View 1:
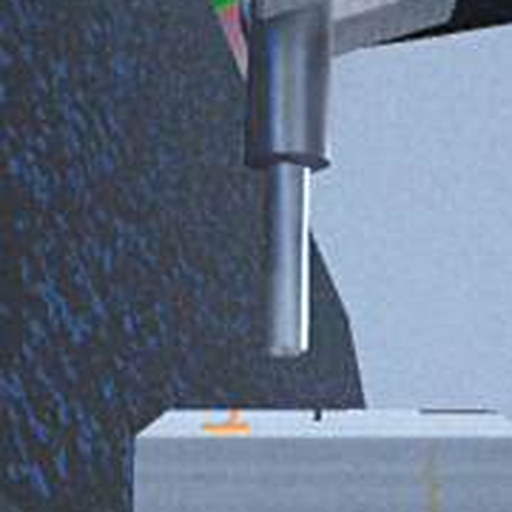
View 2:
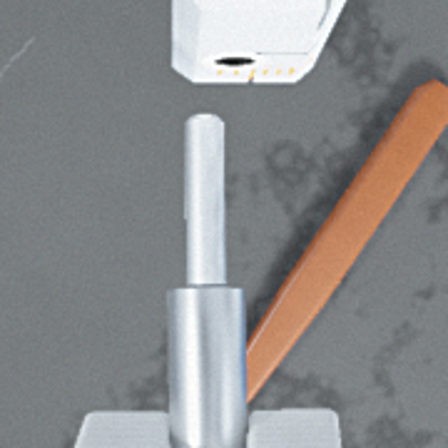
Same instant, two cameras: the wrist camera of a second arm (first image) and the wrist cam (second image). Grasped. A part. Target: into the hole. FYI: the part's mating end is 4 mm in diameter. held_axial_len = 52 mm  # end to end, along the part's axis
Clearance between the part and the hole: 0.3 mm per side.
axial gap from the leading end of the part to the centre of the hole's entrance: 6 mm
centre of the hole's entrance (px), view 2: (234, 61)
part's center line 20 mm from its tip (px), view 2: (206, 310)
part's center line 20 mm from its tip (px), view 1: (287, 142)
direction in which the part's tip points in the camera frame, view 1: [0.00, 1.00, -0.06]
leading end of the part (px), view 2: (204, 117)
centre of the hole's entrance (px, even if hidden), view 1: (285, 417)
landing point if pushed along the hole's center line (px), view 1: (283, 420)
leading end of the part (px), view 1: (284, 355)
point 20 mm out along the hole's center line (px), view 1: (288, 195)
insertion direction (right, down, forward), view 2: [-0.02, -0.99, 0.12]
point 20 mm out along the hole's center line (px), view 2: (237, 251)
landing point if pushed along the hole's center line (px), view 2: (204, 62)
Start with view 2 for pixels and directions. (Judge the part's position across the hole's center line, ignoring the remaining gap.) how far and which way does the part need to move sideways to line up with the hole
3 mm right
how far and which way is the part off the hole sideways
3 mm left
